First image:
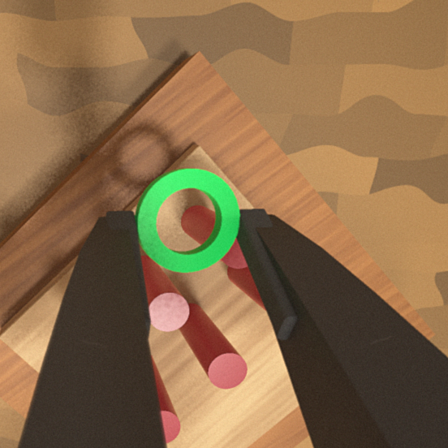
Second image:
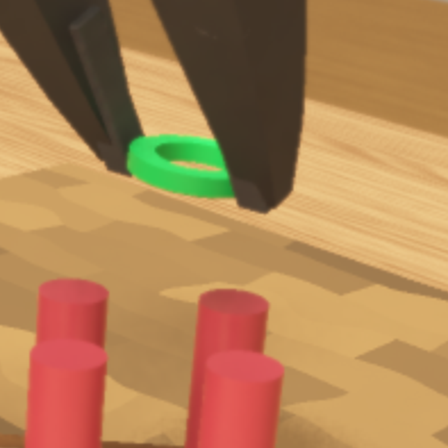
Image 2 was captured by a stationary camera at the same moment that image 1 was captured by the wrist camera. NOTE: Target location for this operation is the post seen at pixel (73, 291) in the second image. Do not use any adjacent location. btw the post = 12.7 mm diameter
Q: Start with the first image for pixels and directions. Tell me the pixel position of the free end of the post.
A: (168, 312)
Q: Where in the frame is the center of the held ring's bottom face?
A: (184, 219)
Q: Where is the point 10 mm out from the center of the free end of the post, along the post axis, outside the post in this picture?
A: (177, 325)
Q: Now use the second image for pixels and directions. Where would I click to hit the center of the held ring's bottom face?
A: (194, 176)
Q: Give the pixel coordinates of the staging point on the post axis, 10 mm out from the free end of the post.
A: (77, 238)
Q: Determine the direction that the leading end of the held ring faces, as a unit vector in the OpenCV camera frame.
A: [-0.12, 0.91, 0.40]
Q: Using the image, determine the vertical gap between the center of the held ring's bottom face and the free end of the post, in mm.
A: 16 mm
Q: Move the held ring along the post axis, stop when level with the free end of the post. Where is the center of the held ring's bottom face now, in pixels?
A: (187, 254)
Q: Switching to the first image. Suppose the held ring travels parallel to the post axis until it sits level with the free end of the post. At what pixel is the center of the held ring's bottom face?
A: (169, 209)
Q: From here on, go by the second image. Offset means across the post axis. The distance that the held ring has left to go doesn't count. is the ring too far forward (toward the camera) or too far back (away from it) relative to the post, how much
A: too far back, 24 mm
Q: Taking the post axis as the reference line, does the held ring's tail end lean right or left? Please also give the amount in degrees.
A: Right, 4°
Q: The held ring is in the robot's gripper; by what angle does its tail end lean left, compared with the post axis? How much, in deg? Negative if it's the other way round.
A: -4
